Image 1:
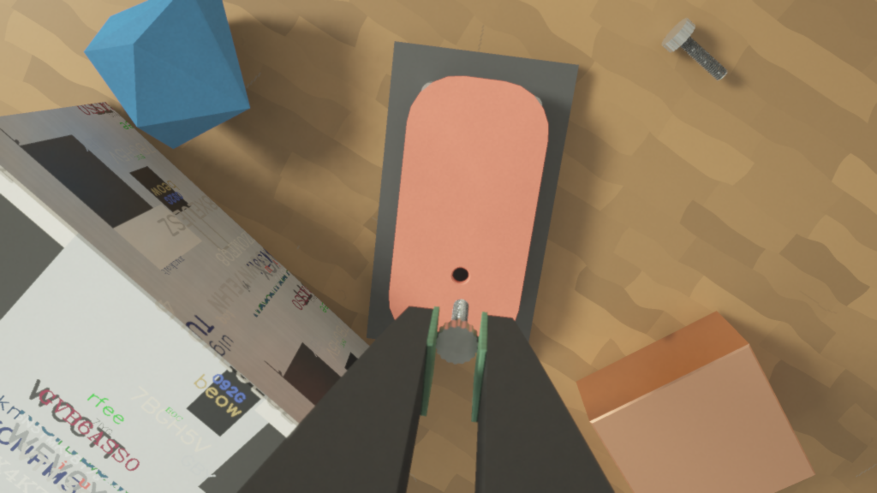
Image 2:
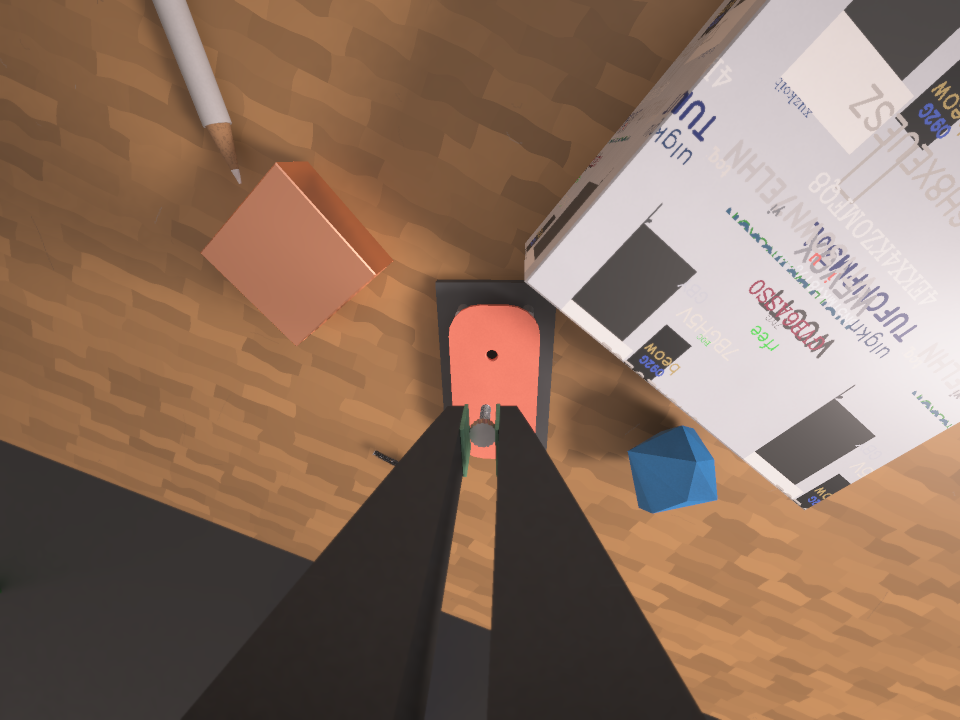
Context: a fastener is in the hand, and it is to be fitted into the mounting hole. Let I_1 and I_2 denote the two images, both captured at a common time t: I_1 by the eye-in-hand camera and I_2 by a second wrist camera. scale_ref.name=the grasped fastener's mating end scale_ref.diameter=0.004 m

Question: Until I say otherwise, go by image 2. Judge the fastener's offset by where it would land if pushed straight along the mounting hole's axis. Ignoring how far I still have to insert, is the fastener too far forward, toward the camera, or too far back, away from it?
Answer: It's too far back.

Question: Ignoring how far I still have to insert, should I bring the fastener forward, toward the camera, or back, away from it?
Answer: I should bring it forward.

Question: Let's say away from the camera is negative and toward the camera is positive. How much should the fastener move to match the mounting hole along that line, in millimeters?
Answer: +5.0 mm

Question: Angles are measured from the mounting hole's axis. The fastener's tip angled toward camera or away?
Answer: away

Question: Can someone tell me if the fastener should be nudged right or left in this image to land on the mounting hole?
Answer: It should be nudged left.
